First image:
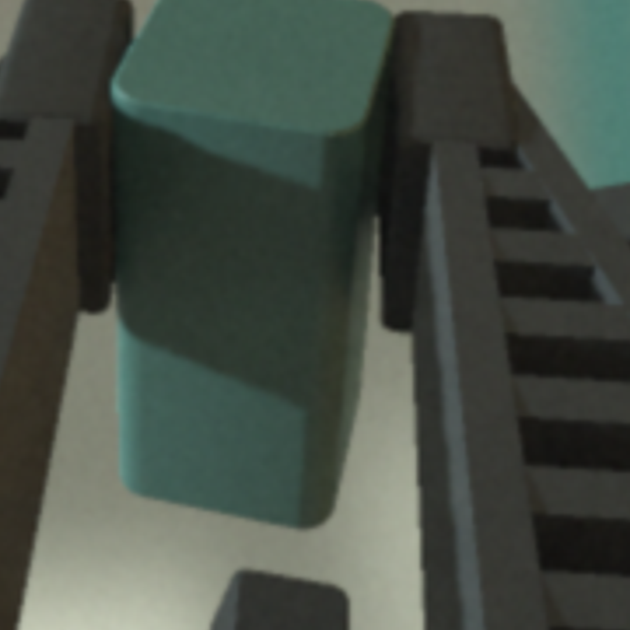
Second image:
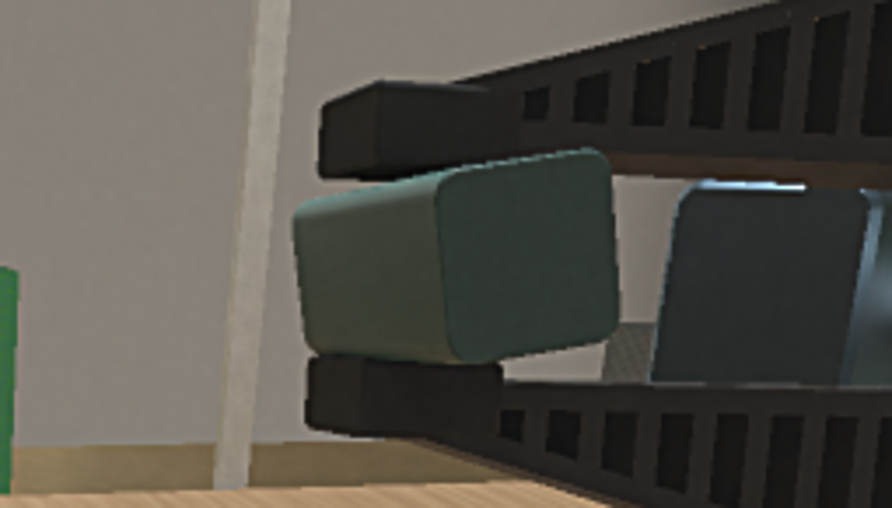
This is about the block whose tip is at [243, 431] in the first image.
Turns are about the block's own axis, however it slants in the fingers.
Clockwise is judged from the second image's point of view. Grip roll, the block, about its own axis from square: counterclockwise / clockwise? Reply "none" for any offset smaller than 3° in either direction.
Counterclockwise

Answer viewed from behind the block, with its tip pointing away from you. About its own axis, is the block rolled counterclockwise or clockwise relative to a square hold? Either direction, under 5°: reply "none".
Clockwise

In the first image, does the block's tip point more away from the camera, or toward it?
Away
